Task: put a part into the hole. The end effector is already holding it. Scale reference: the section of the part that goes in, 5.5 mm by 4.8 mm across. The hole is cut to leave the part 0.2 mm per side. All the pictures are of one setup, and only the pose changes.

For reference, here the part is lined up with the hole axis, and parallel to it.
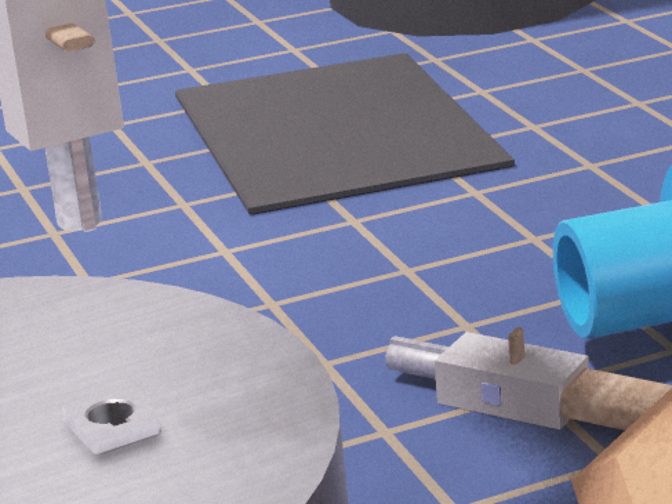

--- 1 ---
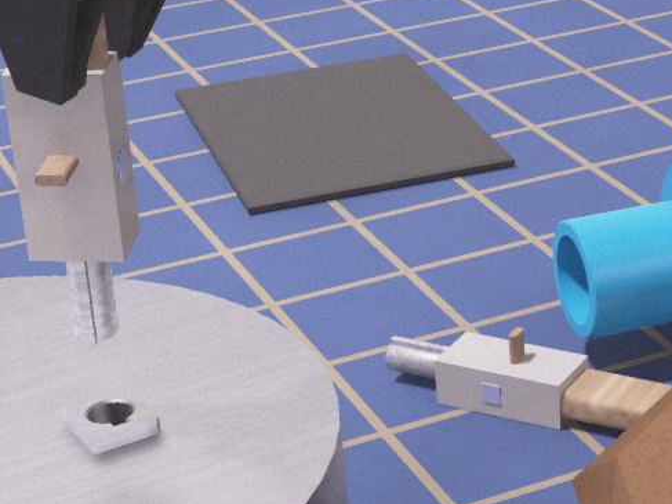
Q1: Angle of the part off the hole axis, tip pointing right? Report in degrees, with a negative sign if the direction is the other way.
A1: -1

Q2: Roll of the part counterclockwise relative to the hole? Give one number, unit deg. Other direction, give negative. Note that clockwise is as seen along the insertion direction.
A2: -36
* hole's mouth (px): [110, 411]

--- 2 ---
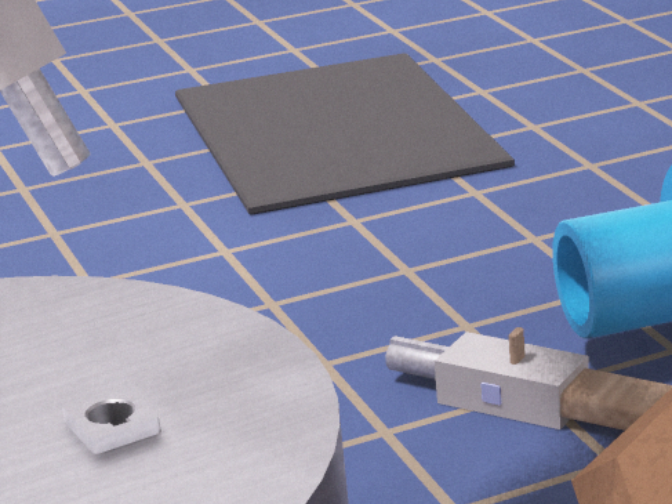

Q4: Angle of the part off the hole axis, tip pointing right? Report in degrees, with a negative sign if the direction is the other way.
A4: 22

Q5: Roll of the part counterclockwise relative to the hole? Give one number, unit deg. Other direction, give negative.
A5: -6
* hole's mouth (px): [110, 411]

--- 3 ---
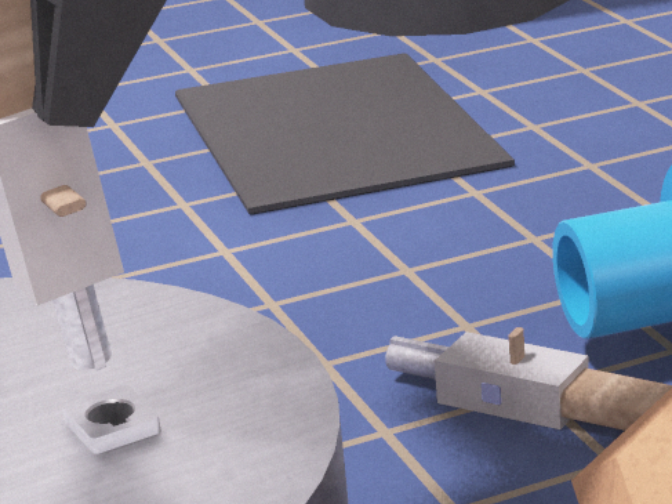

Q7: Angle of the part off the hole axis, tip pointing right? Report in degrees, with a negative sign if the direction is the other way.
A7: 5

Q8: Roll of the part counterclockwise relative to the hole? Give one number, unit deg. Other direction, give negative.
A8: 0
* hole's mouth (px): [110, 411]

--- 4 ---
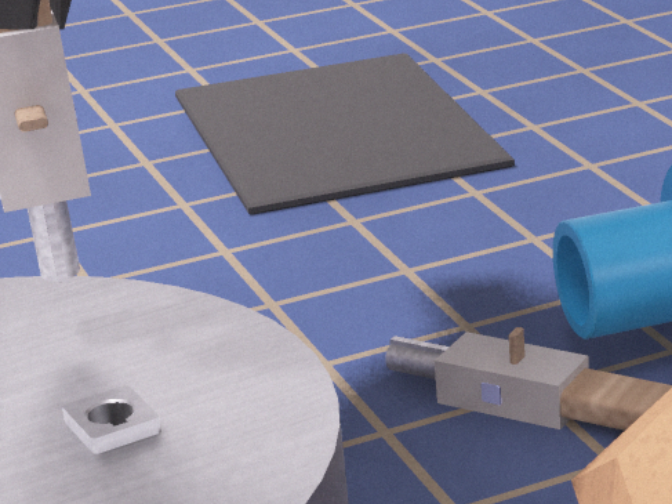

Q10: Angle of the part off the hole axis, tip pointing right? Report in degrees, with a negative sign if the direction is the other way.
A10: 2

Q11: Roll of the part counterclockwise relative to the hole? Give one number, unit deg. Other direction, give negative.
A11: -14
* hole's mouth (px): [110, 411]

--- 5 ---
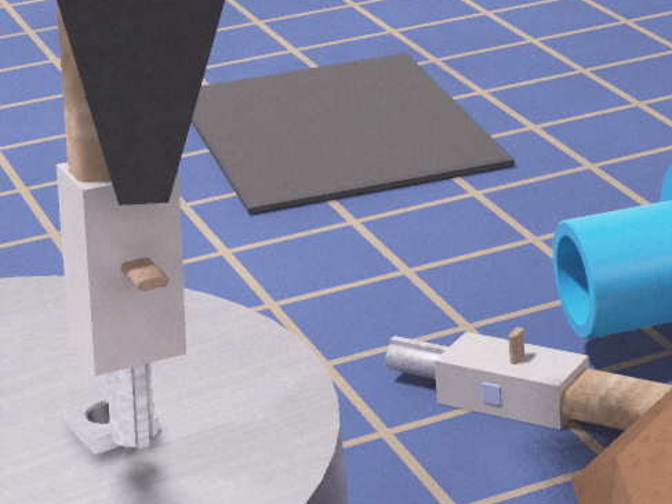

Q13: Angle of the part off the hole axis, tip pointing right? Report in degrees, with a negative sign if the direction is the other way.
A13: -5

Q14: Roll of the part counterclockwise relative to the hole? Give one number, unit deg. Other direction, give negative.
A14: -1
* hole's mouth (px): [110, 411]

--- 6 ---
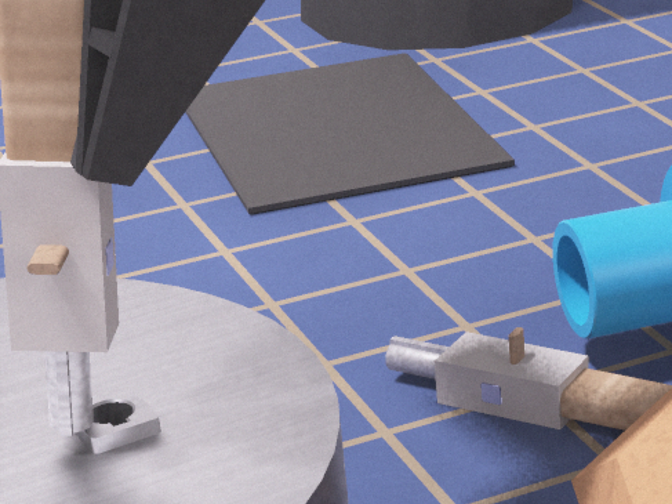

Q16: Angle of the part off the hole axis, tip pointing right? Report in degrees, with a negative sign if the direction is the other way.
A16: -5

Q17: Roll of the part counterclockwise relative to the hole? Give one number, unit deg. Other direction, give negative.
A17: -32
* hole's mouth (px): [110, 411]
